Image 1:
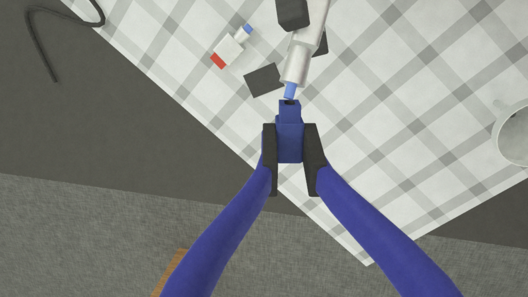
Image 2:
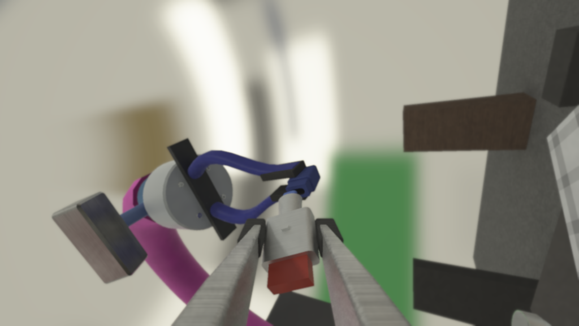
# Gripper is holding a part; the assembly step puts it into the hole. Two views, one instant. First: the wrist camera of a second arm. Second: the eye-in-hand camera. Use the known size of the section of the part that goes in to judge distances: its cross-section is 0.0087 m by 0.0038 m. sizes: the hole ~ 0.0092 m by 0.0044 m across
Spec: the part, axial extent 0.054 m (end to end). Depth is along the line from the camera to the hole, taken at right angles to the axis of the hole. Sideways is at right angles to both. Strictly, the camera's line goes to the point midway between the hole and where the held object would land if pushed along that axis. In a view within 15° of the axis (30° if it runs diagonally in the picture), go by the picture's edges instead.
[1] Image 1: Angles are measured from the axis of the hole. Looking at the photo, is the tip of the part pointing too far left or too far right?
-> It's pointing too far left.

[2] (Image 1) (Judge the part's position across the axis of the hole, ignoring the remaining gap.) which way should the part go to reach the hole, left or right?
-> right

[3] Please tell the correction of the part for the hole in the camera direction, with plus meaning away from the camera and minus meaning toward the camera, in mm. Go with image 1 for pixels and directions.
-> +4 mm

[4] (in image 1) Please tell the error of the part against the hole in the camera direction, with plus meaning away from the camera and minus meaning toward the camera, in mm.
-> -4 mm

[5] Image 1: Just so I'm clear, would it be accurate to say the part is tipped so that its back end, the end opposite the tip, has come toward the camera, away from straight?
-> No
